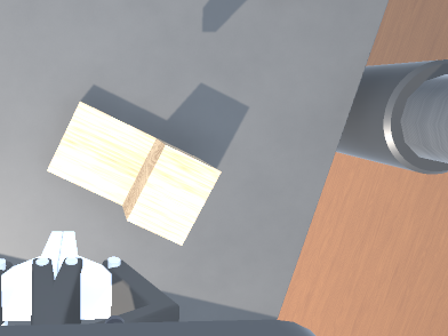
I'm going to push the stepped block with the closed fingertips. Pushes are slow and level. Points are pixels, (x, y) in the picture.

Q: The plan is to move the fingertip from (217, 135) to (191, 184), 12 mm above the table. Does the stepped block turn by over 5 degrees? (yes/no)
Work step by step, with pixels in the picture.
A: In the picture, it goes mostly down.
The center of mass is at (145, 176).
The push's line passes right of the center of mass.
Pushing down, right of the center of mass, turns it clockwise.
Answer: yes
